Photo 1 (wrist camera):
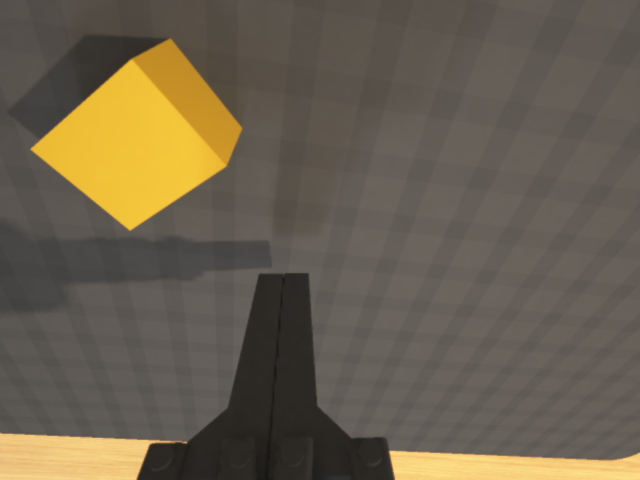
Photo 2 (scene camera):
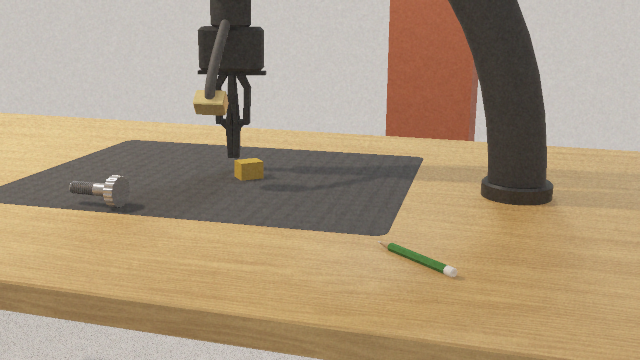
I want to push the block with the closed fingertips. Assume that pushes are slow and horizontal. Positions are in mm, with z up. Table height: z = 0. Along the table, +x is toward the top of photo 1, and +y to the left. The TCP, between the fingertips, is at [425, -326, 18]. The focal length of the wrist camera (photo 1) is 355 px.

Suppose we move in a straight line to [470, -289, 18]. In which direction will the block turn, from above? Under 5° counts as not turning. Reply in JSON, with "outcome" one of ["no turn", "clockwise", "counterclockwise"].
{"outcome": "clockwise"}
